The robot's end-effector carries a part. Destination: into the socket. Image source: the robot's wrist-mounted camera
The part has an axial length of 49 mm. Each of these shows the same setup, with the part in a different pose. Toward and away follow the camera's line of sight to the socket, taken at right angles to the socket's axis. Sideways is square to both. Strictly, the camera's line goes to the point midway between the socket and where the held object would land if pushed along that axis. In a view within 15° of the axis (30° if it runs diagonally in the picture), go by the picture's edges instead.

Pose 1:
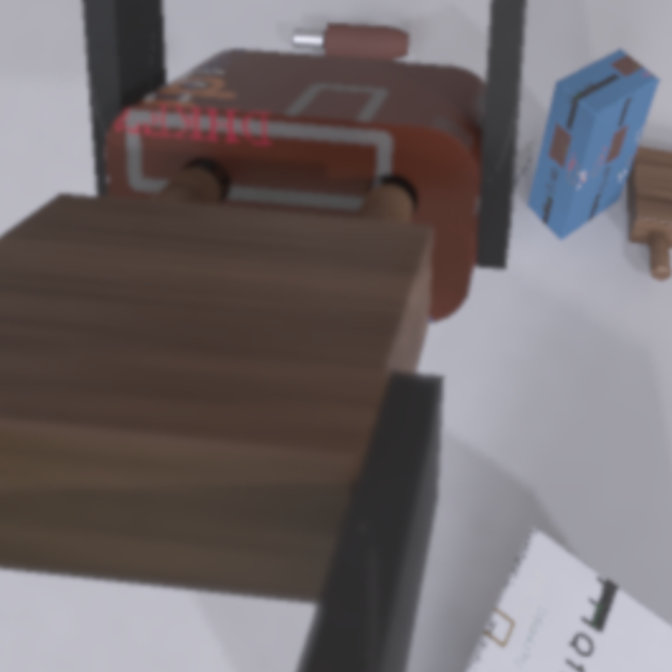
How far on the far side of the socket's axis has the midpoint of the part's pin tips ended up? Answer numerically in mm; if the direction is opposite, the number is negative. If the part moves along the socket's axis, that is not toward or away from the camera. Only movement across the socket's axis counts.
0.0

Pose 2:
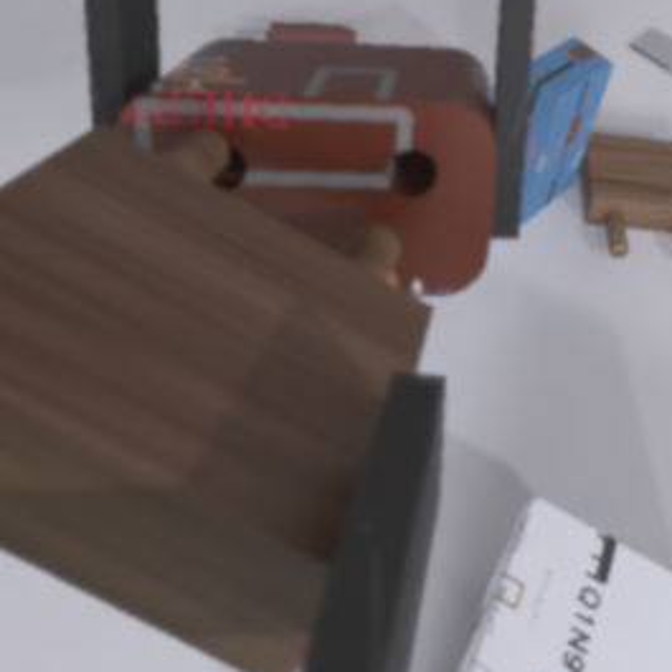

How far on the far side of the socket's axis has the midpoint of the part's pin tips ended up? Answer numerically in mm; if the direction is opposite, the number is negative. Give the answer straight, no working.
3.6

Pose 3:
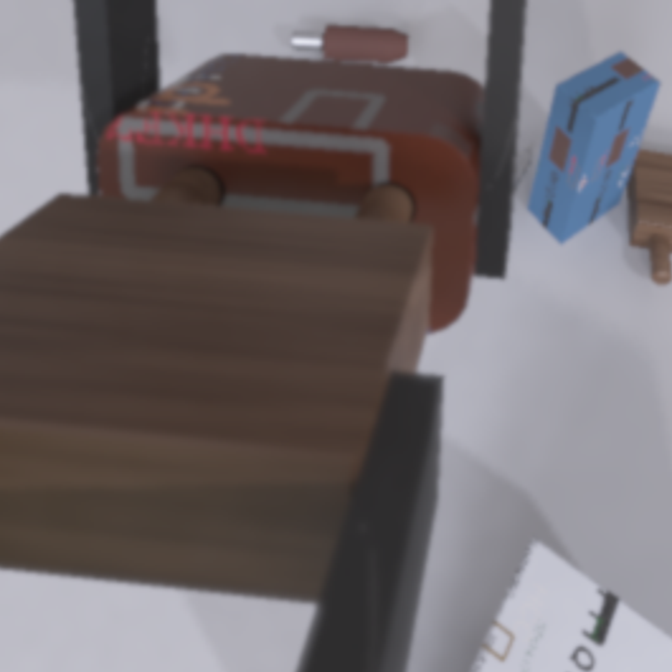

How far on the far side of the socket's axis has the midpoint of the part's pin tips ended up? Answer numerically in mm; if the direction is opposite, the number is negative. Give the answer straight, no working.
-0.2
